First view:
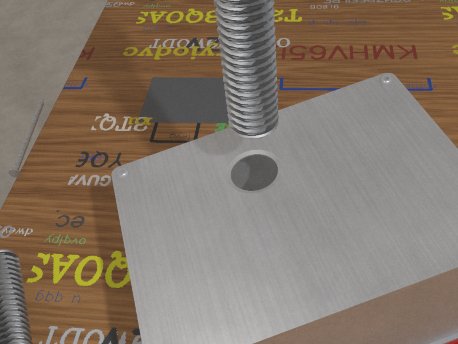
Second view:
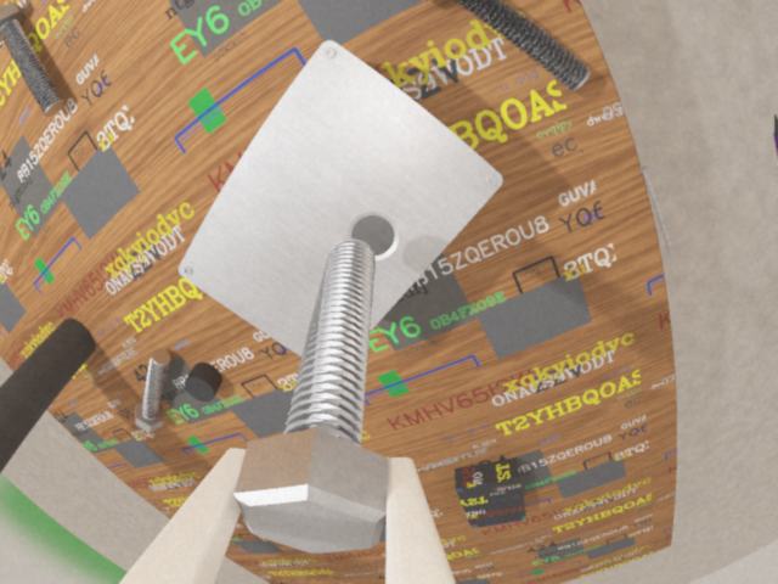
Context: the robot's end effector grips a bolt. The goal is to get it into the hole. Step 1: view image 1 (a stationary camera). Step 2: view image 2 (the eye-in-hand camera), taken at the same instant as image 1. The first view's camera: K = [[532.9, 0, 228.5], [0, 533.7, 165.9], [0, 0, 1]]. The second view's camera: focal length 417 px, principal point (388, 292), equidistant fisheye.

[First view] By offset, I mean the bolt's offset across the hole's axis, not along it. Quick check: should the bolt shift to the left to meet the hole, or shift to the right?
It should shift to the left.
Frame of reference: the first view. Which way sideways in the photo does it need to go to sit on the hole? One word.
left
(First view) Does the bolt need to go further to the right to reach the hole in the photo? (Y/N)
N
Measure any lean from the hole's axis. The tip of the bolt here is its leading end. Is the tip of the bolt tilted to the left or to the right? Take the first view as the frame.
The tip is tilted to the left.
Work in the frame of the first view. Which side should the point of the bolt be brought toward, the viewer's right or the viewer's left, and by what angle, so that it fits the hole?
The viewer's right, 7°
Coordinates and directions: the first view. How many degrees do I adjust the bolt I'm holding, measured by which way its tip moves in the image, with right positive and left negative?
7°
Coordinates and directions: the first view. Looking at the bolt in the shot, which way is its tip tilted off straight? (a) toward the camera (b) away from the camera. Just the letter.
a
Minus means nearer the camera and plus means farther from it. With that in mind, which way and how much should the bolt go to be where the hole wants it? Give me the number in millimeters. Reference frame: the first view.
+6 mm
